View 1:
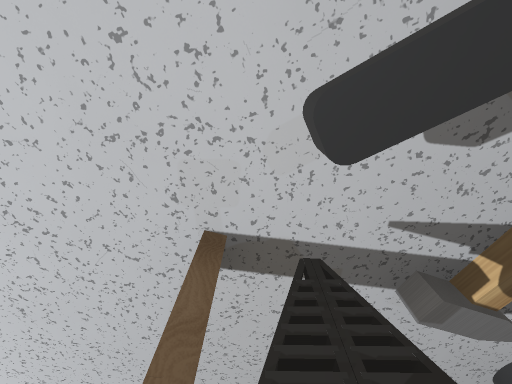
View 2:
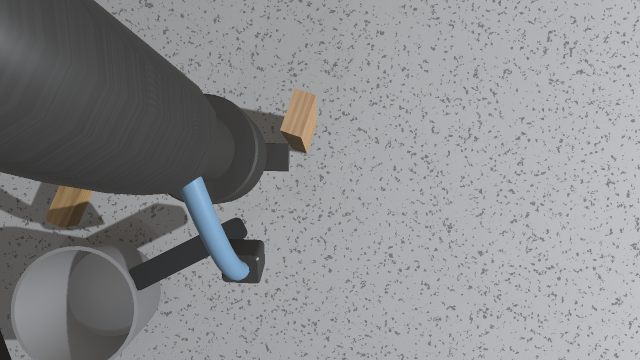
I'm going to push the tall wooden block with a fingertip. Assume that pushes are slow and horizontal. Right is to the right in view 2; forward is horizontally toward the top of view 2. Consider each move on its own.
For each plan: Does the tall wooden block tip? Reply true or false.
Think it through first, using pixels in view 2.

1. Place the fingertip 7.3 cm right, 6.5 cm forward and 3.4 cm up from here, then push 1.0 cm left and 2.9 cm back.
Center of mass: (302, 126)
Path: (314, 86) to (302, 118)
The push is 7.9 cm up, and the edge of the base is 1.7 cm past the center of mass.
Tipping takes table friction over about 0.2, and most tables have more.
Answer: true

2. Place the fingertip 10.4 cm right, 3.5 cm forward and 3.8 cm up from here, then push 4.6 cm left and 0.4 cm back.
Center of mass: (302, 126)
Path: (349, 119) to (296, 123)
The push is 8.3 cm up, and the edge of the base is 1.0 cm past the center of mass.
Tipping takes table friction over about 0.1, and most tables have more.
Answer: true
